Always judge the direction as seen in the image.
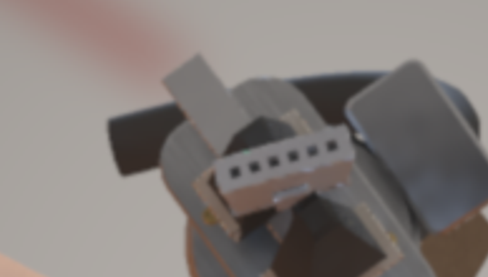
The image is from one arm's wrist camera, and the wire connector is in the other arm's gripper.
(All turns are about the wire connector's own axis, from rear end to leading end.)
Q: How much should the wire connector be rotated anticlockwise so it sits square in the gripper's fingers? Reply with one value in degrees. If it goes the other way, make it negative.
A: 21
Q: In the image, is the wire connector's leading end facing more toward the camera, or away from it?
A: toward
